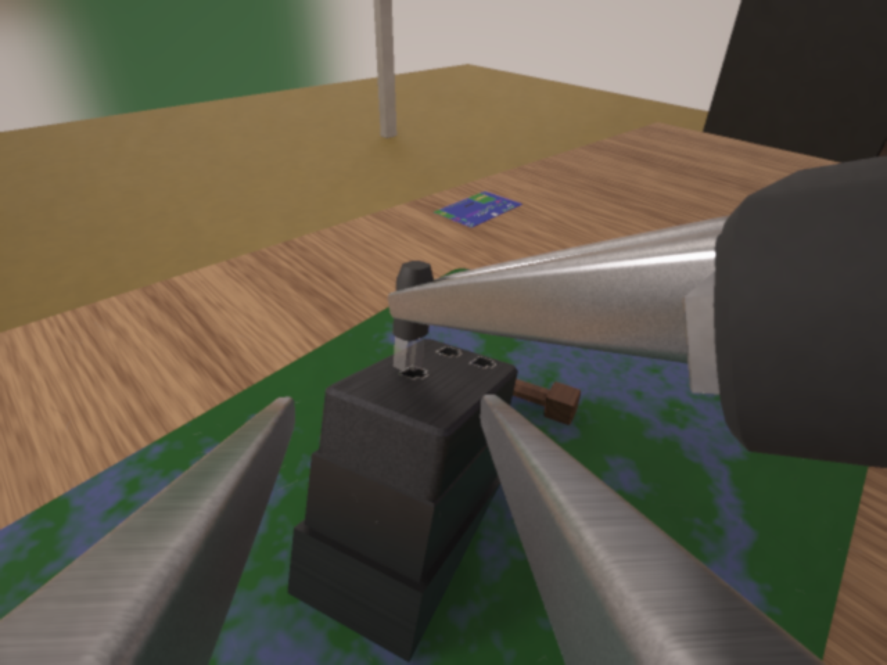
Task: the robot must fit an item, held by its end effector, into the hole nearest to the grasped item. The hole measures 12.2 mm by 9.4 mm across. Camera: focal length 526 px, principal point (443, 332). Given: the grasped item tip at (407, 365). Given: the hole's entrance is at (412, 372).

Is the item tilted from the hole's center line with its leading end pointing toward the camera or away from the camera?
Away
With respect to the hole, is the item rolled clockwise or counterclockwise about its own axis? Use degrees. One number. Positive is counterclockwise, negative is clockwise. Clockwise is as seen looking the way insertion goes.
-12
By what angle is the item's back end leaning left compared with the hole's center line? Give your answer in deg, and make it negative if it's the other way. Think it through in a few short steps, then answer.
Leading end at (407, 365)
30 mm back along its center line: (413, 300)
If it were straight, that would be at (418, 298)
The difference has a component of 4.6 px left
At about 2.45 px/mm, that's 4.6 / 2.45 = 1.9 mm
Its back end leans asin(1.9 / 30) = 4° that way, so its leading end points right
Answer: 4
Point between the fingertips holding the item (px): (407, 299)
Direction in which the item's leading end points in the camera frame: [-0.10, 0.90, 0.43]
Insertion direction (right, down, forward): [-0.17, 0.94, 0.30]
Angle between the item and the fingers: 69°
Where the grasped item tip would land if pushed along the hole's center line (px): (407, 370)
